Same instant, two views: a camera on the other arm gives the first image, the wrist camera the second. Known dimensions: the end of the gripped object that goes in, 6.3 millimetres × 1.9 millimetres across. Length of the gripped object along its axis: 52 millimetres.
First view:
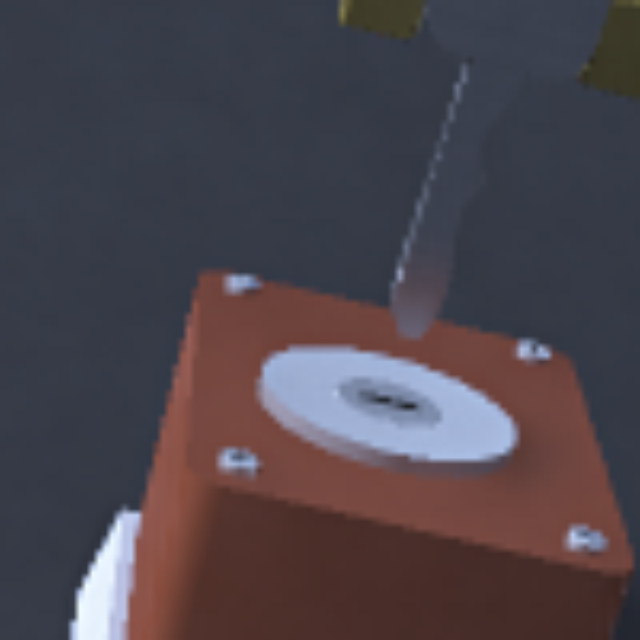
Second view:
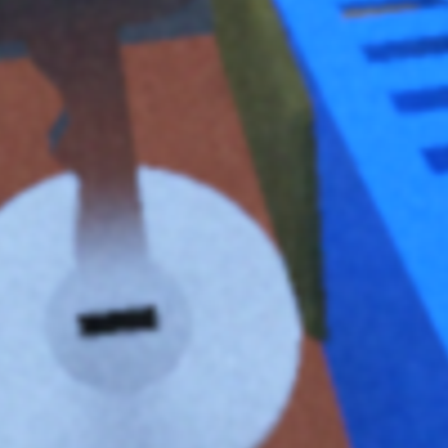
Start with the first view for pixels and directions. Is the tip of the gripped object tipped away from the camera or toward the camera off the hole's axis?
away
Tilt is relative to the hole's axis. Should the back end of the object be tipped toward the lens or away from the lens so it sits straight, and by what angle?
Away from the lens, 5°
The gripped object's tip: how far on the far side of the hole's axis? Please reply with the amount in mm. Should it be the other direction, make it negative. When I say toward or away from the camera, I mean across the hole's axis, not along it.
1
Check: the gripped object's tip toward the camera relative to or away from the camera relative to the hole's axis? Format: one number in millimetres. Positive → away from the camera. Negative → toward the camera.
1
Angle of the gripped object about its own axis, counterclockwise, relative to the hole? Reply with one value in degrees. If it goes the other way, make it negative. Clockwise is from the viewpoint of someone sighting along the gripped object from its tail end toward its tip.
0
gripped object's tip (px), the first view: (408, 333)
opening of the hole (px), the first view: (389, 402)
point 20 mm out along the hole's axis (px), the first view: (436, 238)
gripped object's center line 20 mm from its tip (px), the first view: (461, 173)
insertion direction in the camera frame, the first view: [-0.24, 0.87, 0.43]
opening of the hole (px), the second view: (118, 322)
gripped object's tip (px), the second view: (113, 289)
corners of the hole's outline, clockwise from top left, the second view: (76, 314), (156, 304), (160, 330), (79, 339)
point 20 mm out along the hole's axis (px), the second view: (104, 204)
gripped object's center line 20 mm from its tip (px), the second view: (87, 139)
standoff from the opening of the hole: 8 mm
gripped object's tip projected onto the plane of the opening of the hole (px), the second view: (118, 333)
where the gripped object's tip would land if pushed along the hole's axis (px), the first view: (389, 398)
